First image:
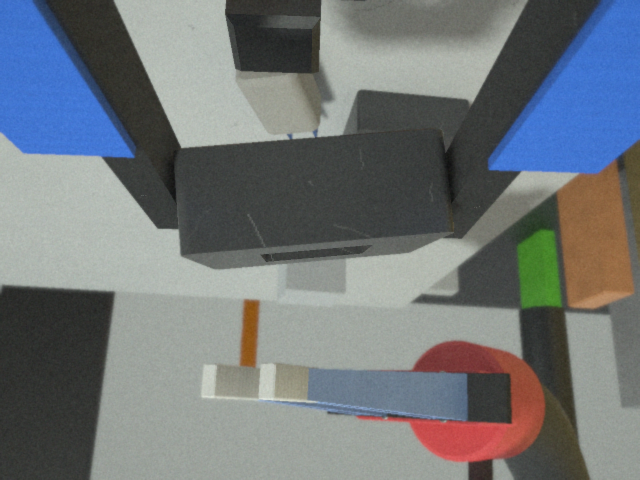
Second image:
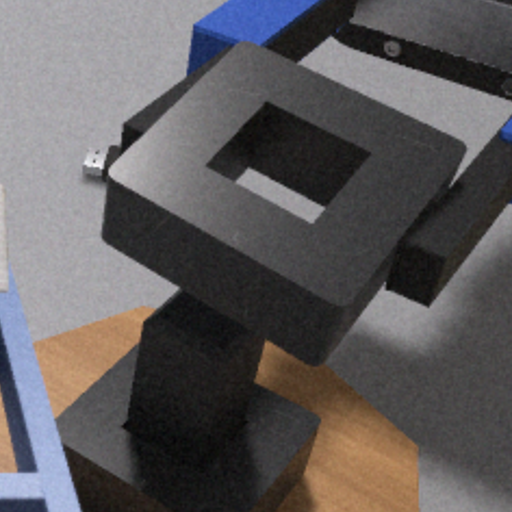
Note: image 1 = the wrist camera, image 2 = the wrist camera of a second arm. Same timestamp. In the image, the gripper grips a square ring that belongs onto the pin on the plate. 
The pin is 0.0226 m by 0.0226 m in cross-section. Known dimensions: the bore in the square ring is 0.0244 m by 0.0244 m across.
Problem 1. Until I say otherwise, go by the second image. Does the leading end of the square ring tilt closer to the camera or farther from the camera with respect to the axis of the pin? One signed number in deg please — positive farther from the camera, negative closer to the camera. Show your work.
Leading end at [268, 224]
20 mm back along its center line: [287, 162]
If it were straight, that would be at [287, 146]
The difference has a component of 12.2 px closer to the camera
At about 2.44 px/mm, that's 12.2 / 2.44 = 5.0 mm
Its tail end leans asin(5.0 / 20) = 14° that way, so its leading end points farther from the camera
Answer: 14
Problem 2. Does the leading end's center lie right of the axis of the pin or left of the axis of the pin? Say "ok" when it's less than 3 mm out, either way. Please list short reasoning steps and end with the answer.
Leading end at [268, 224], pin at [209, 313]
Gap along the axis ≈ 31.3 mm
Pushed straight on, it lands at [241, 331]
Its miss has a component of 36.1 px right
Scale that way ≈ 4.31 px/mm
Offset = 36.1 / 4.31 = 8.4 mm
Answer: right
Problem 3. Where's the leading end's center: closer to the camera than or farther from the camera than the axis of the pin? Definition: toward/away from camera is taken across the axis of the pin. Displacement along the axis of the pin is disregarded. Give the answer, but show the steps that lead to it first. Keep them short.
The second image: leading end at [268, 224], pin at [209, 313]
The first image: leading end at [307, 167], pin at [274, 51]
Let g be the gap along the axis, d the offset away from the second image's camera, and s the offset to the right in the second image
s ≈ 8.4 mm
In the second image it looks 21.7 mm out along the axis: 0.78 g + 0.63 d - 0.01 s = 21.7
In the first image it looks 25.6 mm out along the axis: 0.82 g - 0.52 d - 0.25 s = 25.6
Solving: g = 31.2 mm, d = -4.1 mm
Answer: closer
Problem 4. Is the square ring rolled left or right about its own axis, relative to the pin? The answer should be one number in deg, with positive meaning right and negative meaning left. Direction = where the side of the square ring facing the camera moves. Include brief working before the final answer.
Across its leading end, its midline runs from [165, 168] to [381, 287]
Matched to the pin, that would run from [164, 168] to [382, 287]
So it's rolled about 0°
Answer: 0
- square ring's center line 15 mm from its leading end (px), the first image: [313, 229]
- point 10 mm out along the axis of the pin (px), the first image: [272, 85]
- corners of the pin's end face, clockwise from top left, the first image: [233, 26], [312, 29], [311, 73], [241, 71]
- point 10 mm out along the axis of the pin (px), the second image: [216, 280]
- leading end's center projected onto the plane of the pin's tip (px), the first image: [311, 54]
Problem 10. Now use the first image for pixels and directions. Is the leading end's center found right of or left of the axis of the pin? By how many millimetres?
9.3 mm right
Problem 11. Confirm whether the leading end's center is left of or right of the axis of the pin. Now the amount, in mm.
9.3 mm right
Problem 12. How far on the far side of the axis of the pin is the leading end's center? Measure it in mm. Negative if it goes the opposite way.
0.4
